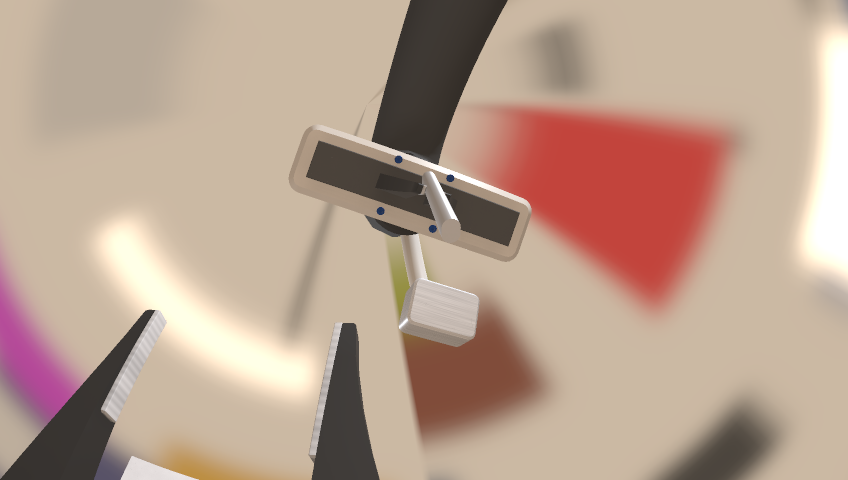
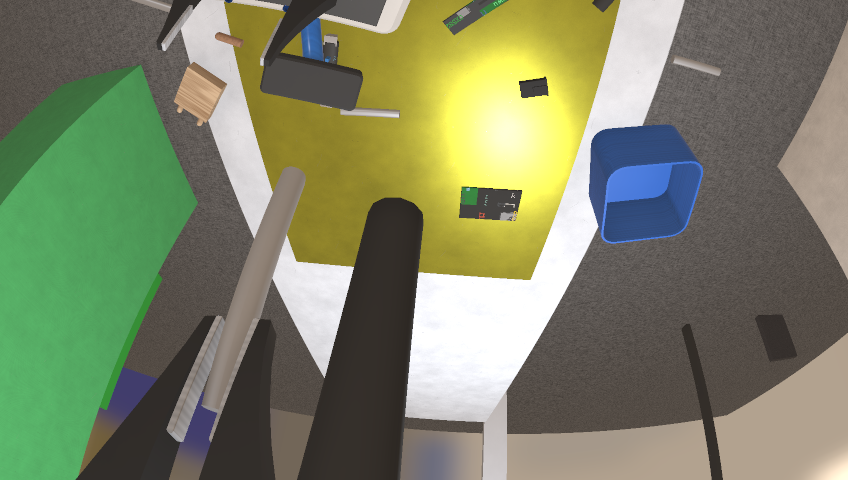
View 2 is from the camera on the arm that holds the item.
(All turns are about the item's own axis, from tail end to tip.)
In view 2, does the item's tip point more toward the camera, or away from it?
Away
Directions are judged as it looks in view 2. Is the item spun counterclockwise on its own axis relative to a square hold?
No
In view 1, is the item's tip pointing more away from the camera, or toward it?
Toward
